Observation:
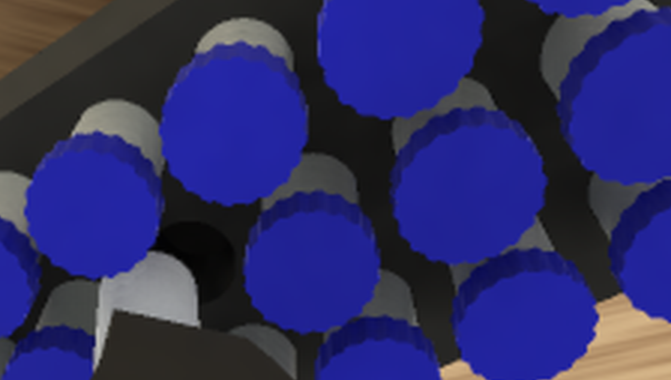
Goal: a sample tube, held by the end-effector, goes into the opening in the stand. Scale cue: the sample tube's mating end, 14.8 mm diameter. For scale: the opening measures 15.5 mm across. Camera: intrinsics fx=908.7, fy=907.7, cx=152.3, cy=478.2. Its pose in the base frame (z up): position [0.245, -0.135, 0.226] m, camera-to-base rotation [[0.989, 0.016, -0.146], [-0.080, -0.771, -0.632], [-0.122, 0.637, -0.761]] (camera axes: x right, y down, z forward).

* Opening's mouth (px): (190, 264)
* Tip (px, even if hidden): (148, 290)
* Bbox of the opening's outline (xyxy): [145, 221, 236, 305]
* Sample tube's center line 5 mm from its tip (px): (148, 309)
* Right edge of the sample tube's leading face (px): (190, 297)
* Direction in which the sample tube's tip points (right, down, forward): [0.00, -0.70, 0.71]
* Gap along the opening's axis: 15.9 mm
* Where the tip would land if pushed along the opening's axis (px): (160, 245)
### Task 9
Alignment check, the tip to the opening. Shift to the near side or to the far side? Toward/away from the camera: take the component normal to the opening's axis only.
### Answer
Far side
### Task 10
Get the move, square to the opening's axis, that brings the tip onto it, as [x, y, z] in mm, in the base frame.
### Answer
[4.9, -3.6, 0.0]
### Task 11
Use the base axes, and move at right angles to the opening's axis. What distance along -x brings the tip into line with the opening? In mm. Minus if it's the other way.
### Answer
-4.9
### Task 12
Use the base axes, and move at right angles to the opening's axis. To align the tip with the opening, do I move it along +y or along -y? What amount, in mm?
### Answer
-y, 3.6 mm
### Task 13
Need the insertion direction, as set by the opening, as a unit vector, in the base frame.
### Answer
[0.00, 0.00, -1.00]
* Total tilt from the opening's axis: 8°
